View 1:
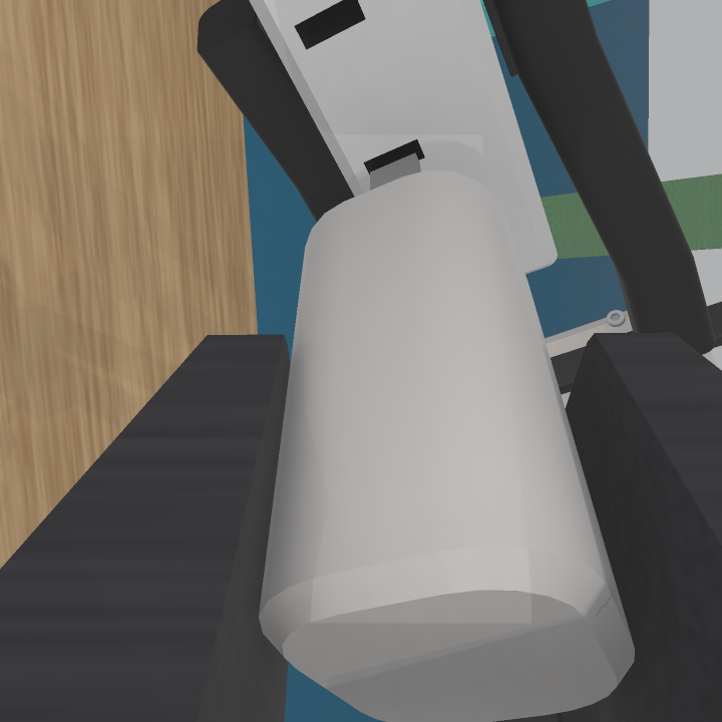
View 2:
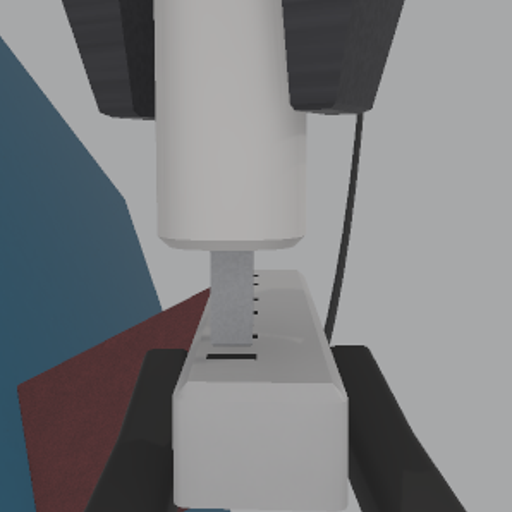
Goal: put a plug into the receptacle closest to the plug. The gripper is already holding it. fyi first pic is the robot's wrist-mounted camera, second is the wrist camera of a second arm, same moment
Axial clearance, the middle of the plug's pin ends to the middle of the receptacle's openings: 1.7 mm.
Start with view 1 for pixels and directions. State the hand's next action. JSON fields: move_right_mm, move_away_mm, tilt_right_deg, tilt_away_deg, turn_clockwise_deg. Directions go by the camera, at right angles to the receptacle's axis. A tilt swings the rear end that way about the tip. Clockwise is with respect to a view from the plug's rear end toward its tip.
{"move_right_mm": 0.0, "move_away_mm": 0.0, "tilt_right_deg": 0, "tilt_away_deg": 0, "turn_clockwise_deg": 0}
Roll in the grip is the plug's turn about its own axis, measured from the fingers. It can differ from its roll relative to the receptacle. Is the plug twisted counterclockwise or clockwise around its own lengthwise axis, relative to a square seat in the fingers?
counterclockwise
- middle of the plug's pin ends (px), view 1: (413, 205)
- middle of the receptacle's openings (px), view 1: (412, 199)
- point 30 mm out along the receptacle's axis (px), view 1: (426, 350)
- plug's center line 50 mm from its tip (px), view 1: (444, 541)
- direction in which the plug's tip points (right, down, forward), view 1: [0.01, -0.71, 0.71]
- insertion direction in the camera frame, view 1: [0.01, -0.71, 0.71]
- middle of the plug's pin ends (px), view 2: (233, 335)
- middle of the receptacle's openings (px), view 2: (233, 345)
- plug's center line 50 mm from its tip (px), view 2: (231, 18)
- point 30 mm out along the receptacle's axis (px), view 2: (232, 158)
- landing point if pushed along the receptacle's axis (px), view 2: (233, 345)
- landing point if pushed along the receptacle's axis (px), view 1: (412, 199)
